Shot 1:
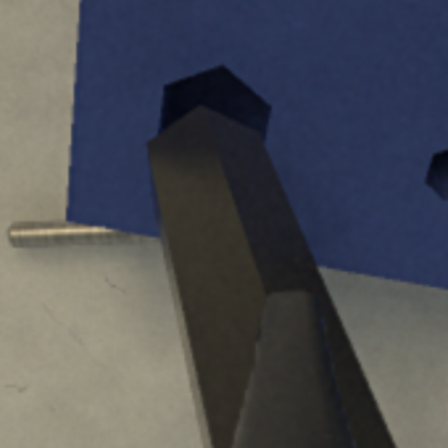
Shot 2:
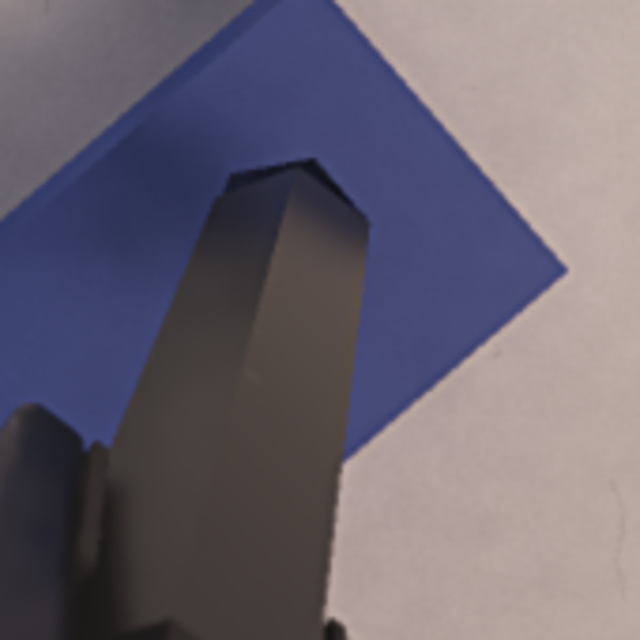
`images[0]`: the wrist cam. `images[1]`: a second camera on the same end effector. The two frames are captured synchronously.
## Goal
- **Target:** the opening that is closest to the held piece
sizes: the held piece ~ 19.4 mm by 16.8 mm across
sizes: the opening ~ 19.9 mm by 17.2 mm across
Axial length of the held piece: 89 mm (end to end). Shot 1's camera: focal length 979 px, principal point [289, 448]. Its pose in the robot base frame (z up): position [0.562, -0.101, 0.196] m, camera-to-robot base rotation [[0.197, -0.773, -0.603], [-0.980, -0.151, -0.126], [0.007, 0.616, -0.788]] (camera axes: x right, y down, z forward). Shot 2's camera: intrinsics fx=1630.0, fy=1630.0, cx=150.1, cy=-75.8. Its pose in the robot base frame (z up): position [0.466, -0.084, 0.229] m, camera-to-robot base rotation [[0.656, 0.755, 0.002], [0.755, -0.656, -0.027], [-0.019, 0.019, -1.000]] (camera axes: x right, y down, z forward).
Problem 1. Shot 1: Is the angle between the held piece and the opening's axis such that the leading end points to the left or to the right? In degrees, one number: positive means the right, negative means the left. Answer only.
-11
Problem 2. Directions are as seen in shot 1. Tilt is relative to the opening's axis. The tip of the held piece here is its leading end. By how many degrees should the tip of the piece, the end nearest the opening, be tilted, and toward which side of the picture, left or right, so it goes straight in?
11° to the right
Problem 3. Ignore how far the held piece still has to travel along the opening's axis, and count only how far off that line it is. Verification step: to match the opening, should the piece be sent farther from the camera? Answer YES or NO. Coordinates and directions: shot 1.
NO
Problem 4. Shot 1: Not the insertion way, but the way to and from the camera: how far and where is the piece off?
1.5 mm too far from the camera
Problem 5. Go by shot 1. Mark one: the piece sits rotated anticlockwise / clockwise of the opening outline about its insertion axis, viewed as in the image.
anticlockwise
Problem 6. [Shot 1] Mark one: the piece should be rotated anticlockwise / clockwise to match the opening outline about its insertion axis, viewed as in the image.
clockwise
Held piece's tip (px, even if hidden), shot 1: [204, 165]
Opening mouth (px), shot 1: [213, 126]
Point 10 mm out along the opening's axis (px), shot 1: [209, 149]
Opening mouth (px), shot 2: [286, 238]
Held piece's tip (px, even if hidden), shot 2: [287, 249]
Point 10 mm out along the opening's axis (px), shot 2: [292, 257]
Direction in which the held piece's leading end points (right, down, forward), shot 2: [0.17, -0.14, 0.98]
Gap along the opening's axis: 12.7 mm
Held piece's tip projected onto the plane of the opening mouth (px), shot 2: [280, 225]
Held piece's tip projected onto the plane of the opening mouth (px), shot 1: [209, 135]
